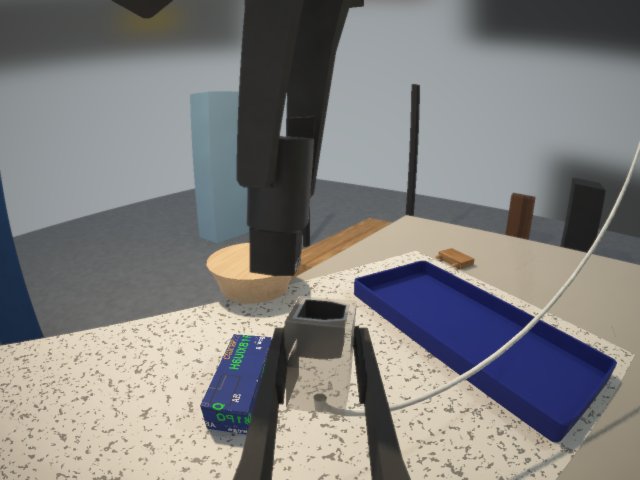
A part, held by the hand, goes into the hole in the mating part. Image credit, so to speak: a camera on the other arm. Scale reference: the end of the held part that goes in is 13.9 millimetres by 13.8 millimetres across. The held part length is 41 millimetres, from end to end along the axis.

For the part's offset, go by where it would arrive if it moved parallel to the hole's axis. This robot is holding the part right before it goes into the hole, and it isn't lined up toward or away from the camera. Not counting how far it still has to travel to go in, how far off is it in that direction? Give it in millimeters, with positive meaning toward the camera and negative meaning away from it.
-4.2 mm

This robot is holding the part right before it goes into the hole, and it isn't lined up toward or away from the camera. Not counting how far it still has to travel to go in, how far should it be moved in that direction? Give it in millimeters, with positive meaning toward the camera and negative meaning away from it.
+4.2 mm

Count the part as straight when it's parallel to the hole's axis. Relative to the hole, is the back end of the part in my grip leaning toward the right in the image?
Yes

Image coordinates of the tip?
[276, 267]

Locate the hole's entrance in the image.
[323, 309]

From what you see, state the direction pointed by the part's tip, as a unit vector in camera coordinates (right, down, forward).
[-0.07, 0.96, 0.29]

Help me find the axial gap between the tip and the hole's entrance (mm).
13.0

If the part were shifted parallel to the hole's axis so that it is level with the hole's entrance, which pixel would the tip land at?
[277, 304]

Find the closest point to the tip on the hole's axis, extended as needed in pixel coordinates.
[324, 272]
